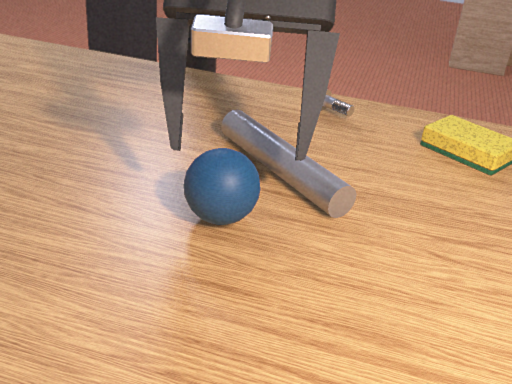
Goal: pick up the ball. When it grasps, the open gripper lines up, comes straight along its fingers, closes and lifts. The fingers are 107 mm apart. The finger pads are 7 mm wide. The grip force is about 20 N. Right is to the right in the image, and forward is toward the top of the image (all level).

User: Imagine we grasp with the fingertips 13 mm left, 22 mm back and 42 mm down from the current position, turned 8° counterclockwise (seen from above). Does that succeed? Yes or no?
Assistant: Yes
